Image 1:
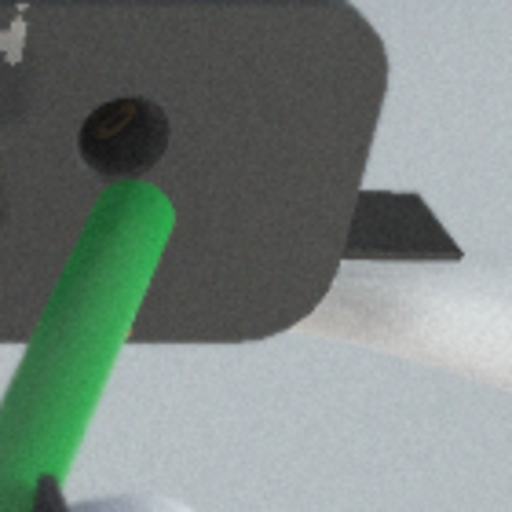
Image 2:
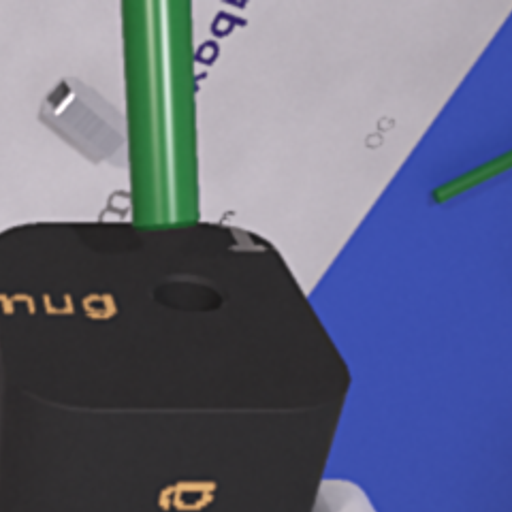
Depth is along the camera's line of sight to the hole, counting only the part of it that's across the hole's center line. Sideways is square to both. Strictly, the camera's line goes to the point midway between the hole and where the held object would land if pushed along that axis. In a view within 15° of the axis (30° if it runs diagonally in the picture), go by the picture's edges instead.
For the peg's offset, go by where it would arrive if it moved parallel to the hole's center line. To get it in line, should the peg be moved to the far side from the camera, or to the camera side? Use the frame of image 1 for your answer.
To the camera side, 2.2 mm.
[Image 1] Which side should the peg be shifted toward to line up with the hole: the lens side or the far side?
the lens side
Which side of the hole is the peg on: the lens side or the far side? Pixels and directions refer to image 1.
the far side
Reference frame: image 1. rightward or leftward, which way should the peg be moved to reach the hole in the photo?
rightward
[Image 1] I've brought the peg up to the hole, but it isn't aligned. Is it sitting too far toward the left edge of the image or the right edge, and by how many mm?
The left edge, 1.5 mm
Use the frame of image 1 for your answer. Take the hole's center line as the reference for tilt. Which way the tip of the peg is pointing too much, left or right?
It points too much to the right.
